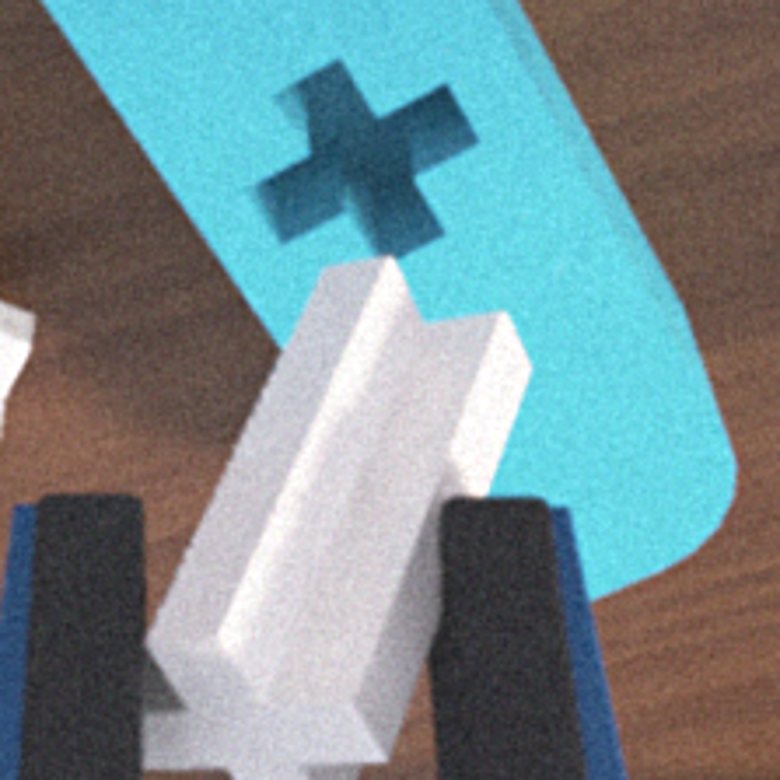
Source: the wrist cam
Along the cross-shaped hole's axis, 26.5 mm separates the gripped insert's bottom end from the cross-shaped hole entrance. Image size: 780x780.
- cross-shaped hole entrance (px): (361, 166)
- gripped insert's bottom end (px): (405, 356)
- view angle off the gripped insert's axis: 44.1°
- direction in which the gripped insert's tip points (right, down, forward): [0.34, -0.70, 0.63]
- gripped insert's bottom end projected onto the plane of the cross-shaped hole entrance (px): (380, 184)
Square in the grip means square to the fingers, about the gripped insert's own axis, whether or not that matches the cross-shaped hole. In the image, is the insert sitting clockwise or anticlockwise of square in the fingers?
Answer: anticlockwise
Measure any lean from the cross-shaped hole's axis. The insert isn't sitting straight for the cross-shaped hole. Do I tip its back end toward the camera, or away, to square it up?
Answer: Toward
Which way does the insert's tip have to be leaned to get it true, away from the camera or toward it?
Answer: Away
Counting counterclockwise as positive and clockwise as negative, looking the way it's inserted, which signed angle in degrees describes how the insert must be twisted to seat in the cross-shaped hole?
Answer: 5.3°
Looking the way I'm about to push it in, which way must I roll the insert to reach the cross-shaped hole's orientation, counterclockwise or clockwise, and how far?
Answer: Counterclockwise, 5.3°.
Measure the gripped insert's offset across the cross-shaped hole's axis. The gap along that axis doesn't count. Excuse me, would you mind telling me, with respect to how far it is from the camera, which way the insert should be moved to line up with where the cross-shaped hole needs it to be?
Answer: Nearer the camera
